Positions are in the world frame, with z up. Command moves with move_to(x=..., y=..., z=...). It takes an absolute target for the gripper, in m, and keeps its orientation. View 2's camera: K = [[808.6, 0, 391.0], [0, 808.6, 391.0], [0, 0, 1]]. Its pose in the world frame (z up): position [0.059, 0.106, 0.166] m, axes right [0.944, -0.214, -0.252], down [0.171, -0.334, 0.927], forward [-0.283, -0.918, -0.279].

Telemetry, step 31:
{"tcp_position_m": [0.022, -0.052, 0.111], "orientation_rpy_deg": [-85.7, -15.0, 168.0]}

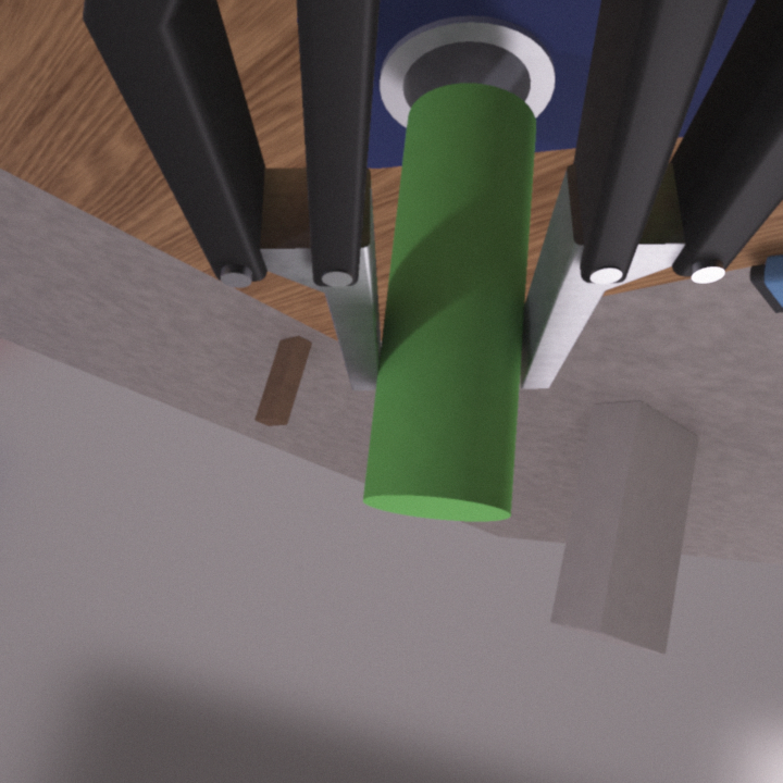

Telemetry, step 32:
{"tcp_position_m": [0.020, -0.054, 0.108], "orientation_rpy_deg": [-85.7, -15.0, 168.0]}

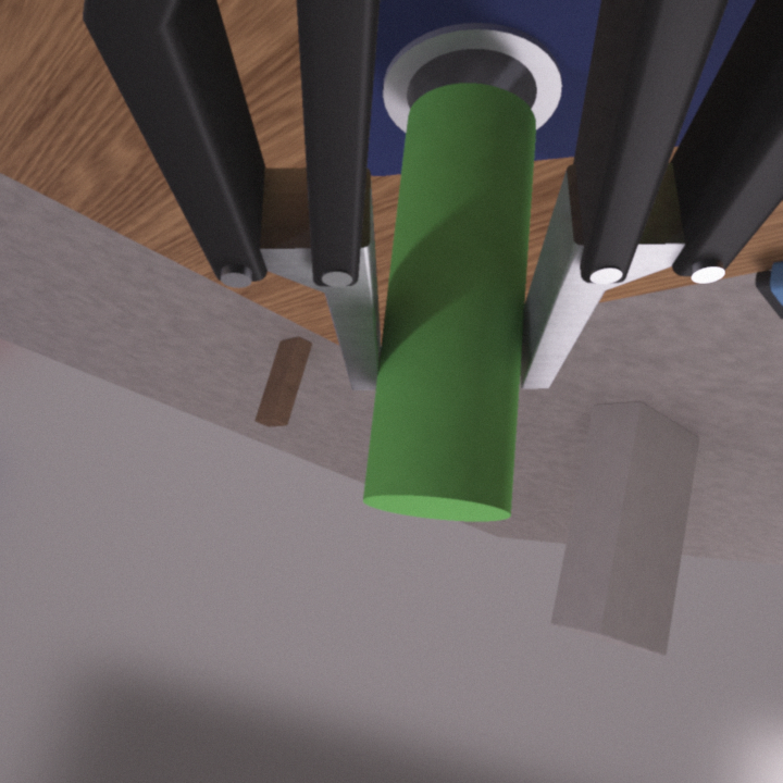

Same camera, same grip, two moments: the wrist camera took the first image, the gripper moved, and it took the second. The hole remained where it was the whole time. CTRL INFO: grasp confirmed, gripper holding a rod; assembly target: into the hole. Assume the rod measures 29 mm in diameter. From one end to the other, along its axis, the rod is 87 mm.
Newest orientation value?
[-85.7, -15.0, 168.0]
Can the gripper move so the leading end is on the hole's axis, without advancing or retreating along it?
move_to(x=0.020, y=-0.054, z=0.108)
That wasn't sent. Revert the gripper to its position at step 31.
move_to(x=0.022, y=-0.052, z=0.111)
